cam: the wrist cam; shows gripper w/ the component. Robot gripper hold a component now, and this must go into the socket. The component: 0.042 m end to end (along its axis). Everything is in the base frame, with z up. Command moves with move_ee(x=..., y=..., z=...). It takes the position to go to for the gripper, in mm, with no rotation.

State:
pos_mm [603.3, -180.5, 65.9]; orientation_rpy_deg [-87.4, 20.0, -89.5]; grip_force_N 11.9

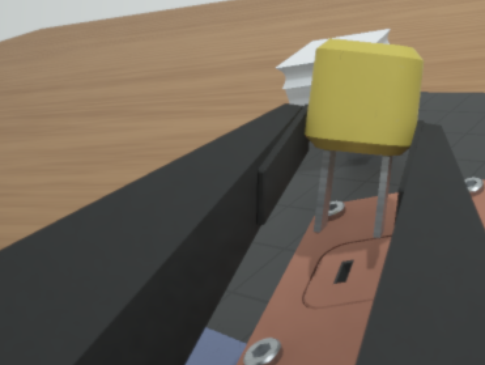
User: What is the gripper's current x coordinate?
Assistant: 603.3 mm
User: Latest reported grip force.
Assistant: 11.9 N
